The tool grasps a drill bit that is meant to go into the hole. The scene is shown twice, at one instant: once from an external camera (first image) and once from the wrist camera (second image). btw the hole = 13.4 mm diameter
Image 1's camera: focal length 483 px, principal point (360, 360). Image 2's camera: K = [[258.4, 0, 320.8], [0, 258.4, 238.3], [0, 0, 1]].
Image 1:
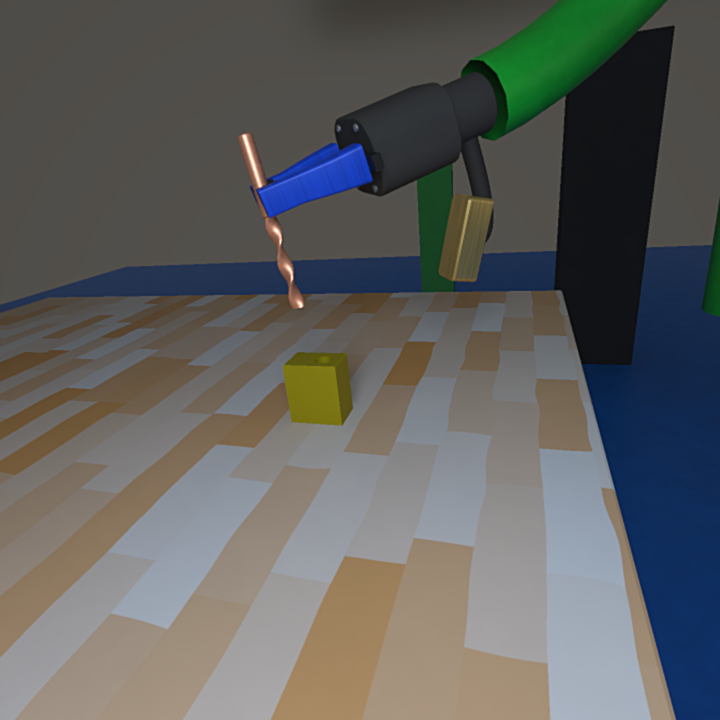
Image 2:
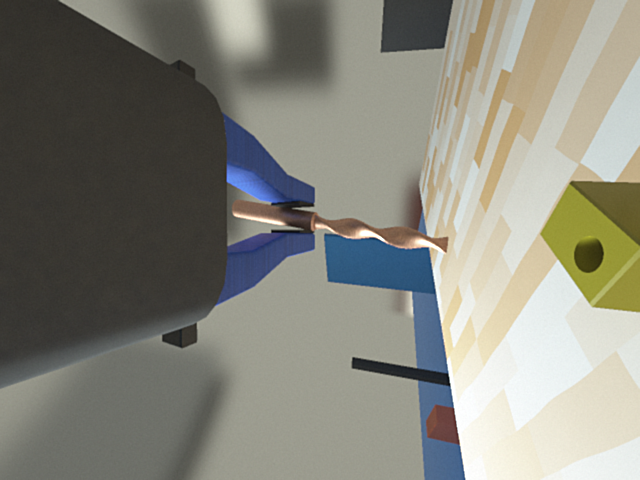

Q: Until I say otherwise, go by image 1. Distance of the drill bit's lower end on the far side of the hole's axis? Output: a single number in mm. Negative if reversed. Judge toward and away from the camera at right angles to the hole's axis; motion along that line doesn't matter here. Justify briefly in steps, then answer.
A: Image 1: leading end at (298, 307), hole at (323, 359)
Image 2: leading end at (447, 245), hole at (587, 254)
Let g be the gap along the axis, d the offset away from image 1's camera, and s the offset to the right in image 1
s ≈ -13.0 mm
In image 1 it looks 39.6 mm out along the axis: 0.93 g + 0.37 d + 0.01 s = 39.6
In image 2 it looks 0.7 mm across the axis (down is positive): -0.97 d + 0.24 s = 0.7
Solving: g = 44.3 mm, d = -3.9 mm
So: -3.9

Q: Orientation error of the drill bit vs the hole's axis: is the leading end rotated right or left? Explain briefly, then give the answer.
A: Leading end at (298, 307)
50 mm back along its center line: (276, 237)
If it were straight, that would be at (288, 235)
The difference has a component of 11.7 px left
At about 1.49 px/mm, that's 11.7 / 1.49 = 7.9 mm
Its back end leans asin(7.9 / 50) = 9° that way, so its leading end points right
So: Right

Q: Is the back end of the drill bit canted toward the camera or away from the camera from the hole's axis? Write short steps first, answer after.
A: If it were straight, the drill bit would be seen about 75° from end-on
It's seen about 79° from end-on
Its back end leans 79 - 75 = 4° away from the camera, so its leading end points toward the camera
So: Away

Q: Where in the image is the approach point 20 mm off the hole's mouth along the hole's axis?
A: (320, 335)

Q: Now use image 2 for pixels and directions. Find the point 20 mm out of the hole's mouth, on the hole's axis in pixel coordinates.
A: (525, 249)

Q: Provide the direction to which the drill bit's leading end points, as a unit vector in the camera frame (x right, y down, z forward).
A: [0.92, 0.18, -0.33]

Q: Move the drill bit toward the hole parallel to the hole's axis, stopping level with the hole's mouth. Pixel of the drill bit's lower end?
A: (561, 254)

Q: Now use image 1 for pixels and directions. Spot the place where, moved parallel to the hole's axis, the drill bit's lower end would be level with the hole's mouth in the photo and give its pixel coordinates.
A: (306, 364)

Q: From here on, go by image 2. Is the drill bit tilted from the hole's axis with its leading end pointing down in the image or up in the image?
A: Down

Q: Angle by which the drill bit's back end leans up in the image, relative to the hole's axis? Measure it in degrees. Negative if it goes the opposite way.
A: 6

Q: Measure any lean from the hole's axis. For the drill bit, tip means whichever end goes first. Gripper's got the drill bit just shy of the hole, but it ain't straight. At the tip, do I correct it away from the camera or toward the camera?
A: Away
